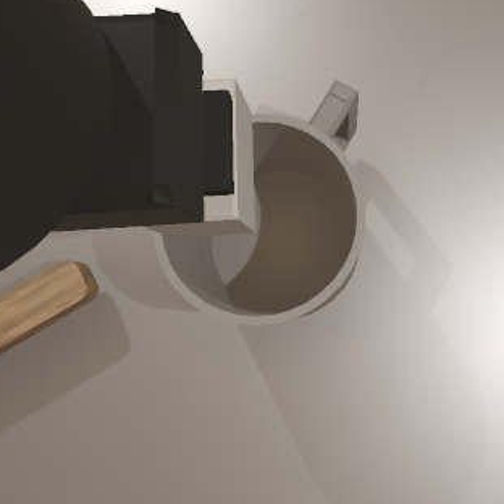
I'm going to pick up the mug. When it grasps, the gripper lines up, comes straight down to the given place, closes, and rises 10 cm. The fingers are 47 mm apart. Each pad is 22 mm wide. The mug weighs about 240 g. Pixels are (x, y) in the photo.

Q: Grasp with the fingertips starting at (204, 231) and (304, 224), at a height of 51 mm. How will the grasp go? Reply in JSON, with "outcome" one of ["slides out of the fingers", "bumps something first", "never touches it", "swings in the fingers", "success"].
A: {"outcome": "bumps something first"}
